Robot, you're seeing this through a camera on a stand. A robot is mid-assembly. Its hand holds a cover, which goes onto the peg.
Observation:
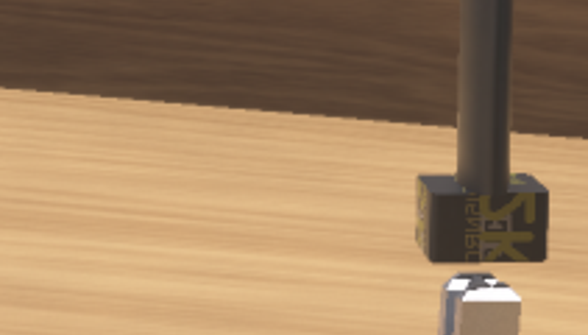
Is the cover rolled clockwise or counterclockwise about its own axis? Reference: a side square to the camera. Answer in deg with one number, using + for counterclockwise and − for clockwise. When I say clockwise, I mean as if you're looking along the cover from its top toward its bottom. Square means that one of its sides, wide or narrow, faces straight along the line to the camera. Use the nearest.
9

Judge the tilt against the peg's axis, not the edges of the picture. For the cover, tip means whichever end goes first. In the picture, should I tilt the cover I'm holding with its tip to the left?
Yes

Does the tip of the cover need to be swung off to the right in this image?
No.

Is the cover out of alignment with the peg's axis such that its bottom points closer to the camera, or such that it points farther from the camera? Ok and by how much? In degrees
Closer, 2°

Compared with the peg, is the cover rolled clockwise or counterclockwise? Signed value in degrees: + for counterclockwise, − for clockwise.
-12

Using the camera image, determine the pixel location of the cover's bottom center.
x=480, y=252

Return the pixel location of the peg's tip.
x=482, y=278

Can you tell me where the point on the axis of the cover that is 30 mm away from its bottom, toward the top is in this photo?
x=486, y=31

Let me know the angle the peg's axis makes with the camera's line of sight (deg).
77°

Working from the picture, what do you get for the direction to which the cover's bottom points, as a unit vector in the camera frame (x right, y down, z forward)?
[-0.03, 1.00, 0.06]

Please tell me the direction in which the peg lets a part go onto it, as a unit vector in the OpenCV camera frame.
[-0.08, 0.99, 0.09]

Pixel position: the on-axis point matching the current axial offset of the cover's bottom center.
x=484, y=249

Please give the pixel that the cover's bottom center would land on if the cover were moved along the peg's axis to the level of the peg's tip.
x=478, y=281

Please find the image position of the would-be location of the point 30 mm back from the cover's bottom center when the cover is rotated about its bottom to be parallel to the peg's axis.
x=497, y=32
